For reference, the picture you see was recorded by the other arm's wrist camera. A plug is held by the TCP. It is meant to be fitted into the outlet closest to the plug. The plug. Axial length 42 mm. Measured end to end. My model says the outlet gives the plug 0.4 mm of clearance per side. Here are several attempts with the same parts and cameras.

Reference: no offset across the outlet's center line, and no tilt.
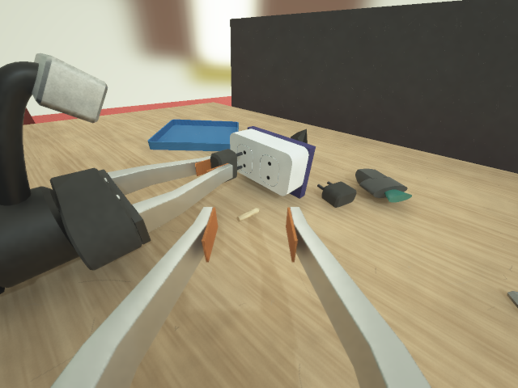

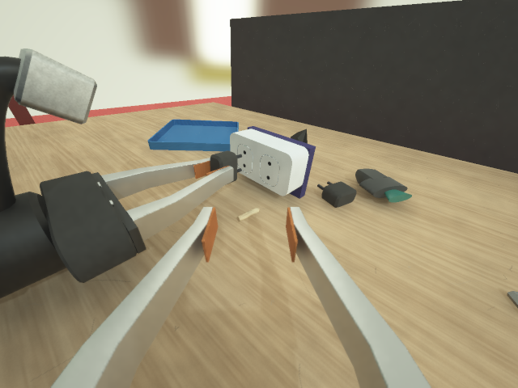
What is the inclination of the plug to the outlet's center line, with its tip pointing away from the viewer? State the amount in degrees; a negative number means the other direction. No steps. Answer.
+5.8
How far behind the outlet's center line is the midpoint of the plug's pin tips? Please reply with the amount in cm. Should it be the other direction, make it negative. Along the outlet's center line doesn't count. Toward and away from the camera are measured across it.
-0.5
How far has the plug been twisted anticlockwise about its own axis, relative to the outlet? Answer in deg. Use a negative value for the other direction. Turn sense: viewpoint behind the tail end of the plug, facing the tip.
+2.4
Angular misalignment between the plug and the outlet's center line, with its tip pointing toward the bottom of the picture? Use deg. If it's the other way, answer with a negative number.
+0.8

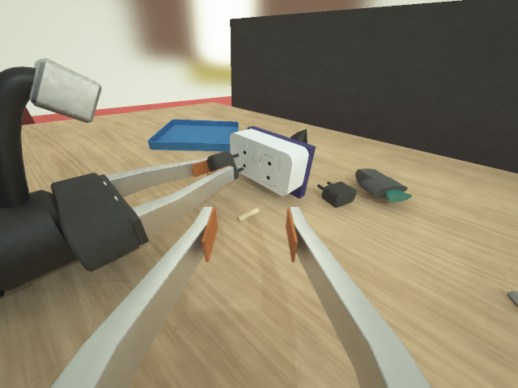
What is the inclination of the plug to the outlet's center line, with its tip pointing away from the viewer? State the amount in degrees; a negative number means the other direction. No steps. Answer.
0.0
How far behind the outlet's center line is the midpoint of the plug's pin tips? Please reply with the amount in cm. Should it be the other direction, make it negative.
+0.2
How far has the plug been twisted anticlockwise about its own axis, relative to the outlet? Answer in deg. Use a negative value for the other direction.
+31.6
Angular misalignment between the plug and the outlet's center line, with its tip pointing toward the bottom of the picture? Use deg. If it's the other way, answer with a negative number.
0.0

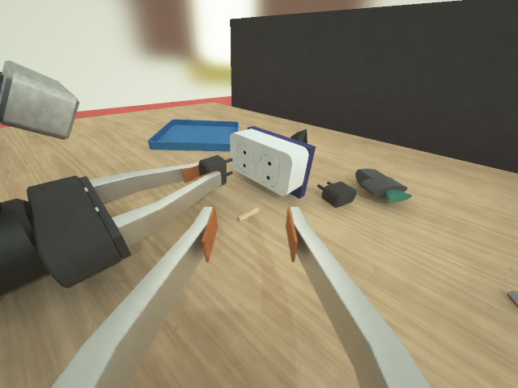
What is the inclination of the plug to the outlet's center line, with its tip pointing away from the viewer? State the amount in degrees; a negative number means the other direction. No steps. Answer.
-0.7
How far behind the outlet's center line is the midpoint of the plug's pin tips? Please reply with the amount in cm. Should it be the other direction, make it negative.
+0.5
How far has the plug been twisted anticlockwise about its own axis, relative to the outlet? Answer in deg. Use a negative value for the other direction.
-2.1
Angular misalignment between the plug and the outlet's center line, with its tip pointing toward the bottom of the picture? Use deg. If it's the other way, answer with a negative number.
-0.1

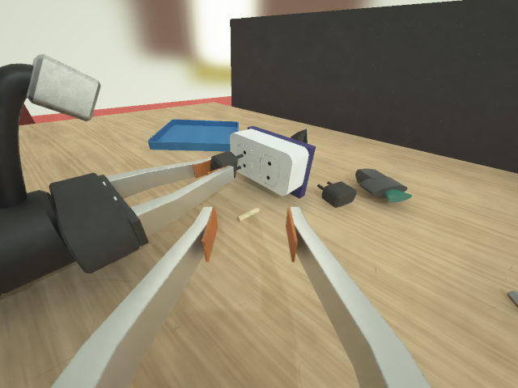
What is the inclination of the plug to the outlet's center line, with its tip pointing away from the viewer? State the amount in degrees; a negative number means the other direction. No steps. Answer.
-1.0
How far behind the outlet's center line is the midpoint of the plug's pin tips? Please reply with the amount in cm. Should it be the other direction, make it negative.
-0.1
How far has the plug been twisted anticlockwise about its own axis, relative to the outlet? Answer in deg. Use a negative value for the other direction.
-13.7
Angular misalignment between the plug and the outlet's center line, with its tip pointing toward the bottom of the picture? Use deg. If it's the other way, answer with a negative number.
-1.6

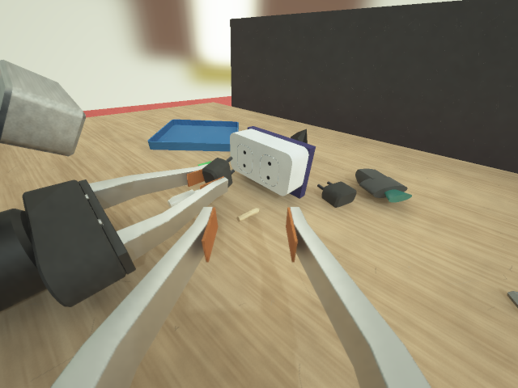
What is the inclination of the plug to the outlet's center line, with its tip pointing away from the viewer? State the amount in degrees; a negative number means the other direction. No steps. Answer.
+6.4
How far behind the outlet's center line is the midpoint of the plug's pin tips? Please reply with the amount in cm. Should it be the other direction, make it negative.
-0.3
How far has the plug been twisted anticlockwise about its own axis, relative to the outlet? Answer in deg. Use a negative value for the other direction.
-0.8
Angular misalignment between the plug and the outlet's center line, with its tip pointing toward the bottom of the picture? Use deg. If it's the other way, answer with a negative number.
-16.2

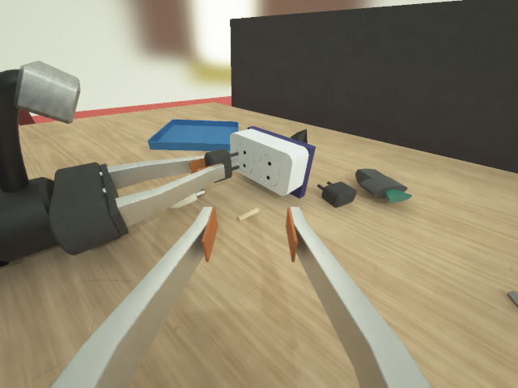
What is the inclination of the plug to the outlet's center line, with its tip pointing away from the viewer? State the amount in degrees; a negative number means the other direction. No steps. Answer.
-8.5
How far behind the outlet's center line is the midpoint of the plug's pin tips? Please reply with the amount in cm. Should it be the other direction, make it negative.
+0.3
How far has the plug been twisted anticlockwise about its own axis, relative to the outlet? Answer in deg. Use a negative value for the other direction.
+2.9
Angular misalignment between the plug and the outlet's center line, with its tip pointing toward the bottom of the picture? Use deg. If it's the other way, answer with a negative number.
+3.1
